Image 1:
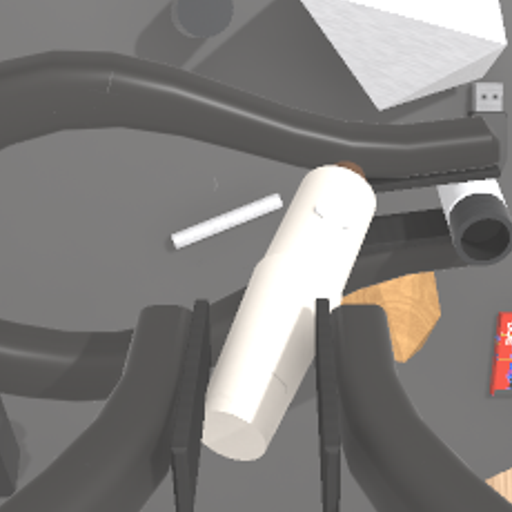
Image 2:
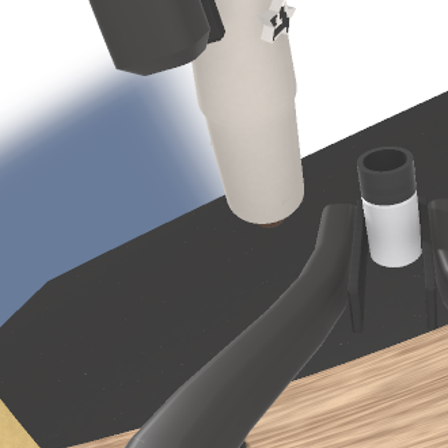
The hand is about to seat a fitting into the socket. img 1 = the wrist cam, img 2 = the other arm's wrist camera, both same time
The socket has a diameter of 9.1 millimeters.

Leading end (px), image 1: (348, 174)
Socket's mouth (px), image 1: (485, 239)
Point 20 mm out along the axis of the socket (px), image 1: (507, 305)
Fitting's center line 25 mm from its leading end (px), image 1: (303, 274)
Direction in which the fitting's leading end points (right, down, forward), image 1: [0.31, -0.63, 0.72]
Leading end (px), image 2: (269, 214)
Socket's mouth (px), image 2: (384, 159)
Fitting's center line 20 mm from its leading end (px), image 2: (253, 132)
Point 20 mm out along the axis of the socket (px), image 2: (374, 67)
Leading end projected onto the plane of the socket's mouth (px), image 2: (276, 239)
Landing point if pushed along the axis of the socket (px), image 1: (346, 159)
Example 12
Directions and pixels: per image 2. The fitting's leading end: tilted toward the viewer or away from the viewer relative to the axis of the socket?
Away
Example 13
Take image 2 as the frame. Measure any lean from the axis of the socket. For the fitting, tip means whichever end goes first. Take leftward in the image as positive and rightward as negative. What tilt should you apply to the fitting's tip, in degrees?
-4°
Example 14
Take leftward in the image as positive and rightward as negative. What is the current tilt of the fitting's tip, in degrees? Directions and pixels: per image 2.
4°
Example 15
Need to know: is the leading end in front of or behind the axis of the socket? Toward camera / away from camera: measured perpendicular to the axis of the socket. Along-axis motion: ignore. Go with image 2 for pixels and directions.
In front
